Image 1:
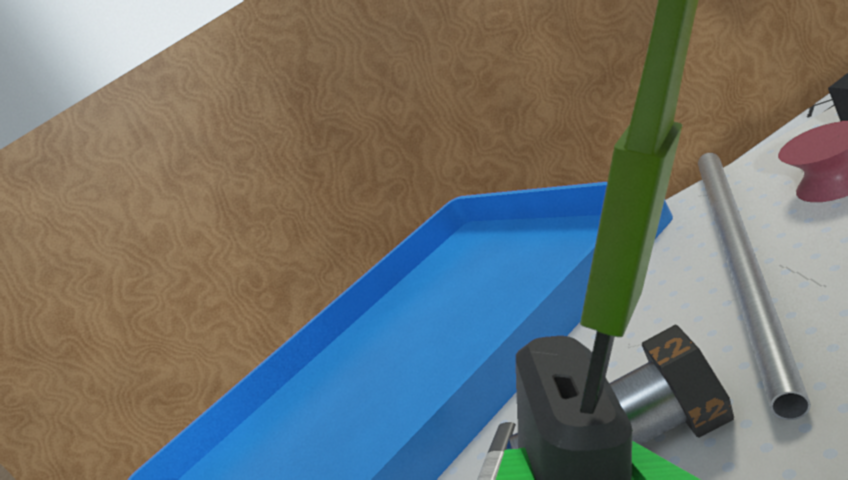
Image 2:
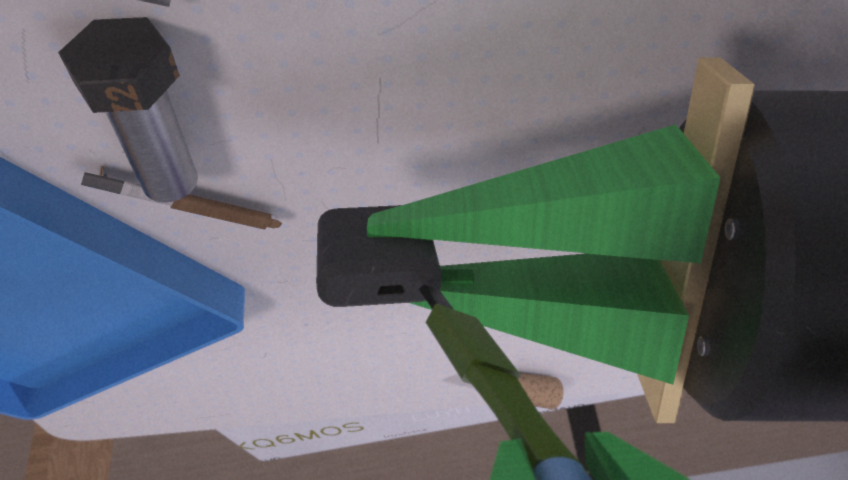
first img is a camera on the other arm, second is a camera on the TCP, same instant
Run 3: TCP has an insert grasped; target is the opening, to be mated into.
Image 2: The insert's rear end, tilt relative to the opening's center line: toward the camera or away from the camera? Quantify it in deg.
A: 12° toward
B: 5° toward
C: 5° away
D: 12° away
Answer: B
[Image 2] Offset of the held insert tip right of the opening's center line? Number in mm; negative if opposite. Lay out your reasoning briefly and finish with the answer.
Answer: Tip at (430, 289), opening at (391, 290)
Gap along the axis ≈ 2.9 mm
Pushed straight in, it lands at (428, 283)
Its miss has a component of 37.9 px right
Scale that way ≈ 4.08 px/mm
Offset = 37.9 / 4.08 = 9.3 mm
Answer: +9.3
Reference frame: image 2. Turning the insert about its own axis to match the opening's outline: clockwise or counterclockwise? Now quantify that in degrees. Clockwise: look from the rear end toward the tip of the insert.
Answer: Counterclockwise, 29°
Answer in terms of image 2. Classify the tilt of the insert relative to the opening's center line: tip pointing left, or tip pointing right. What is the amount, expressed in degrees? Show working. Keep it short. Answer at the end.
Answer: Tip at (430, 289)
50 mm back along its center line: (514, 410)
If it were straight, that would be at (463, 441)
The difference has a component of 55.3 px right
At about 5.5 px/mm, that's 55.3 / 5.5 = 10.1 mm
Its rear end leans asin(10.1 / 50) = 12° that way, so its tip points left
Answer: Left, 12°
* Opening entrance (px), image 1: (565, 385)
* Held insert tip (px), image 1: (591, 401)
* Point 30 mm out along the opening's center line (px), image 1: (564, 193)
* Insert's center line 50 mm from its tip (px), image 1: (671, 33)
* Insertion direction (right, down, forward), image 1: [0.07, 0.94, 0.34]
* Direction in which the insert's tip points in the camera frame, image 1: [-0.05, 0.86, 0.51]
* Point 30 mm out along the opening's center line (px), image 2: (402, 369)
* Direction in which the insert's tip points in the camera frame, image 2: [-0.30, -0.38, 0.88]
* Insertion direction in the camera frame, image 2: [-0.12, -0.49, 0.86]
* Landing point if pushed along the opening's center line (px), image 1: (591, 419)
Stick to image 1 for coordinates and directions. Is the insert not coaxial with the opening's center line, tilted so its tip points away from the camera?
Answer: Yes
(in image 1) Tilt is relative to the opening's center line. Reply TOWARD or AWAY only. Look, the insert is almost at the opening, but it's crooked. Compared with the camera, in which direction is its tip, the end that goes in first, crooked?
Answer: AWAY
